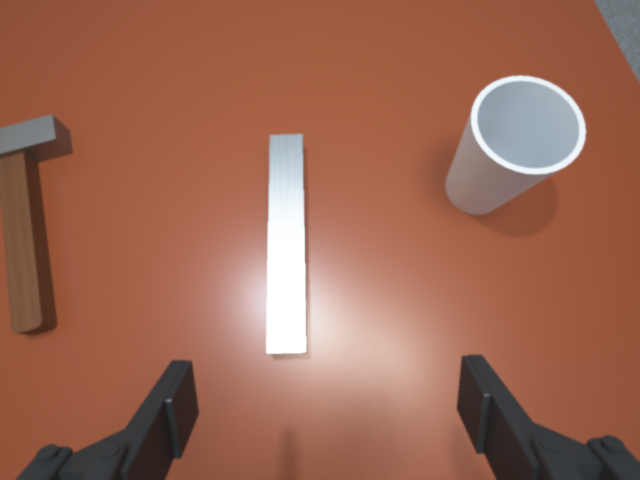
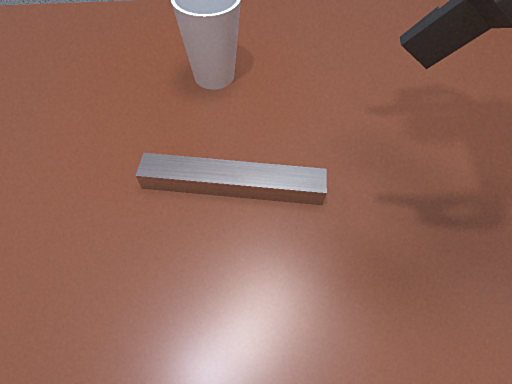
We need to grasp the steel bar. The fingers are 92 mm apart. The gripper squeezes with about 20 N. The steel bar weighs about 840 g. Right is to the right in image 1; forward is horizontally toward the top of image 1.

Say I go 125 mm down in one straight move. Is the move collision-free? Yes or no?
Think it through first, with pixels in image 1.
Path of the gripper's tip: (326, 384) to (326, 376)
Height above the table: 173 mm to 48 mm
Nothing is in the way.
Answer: Yes
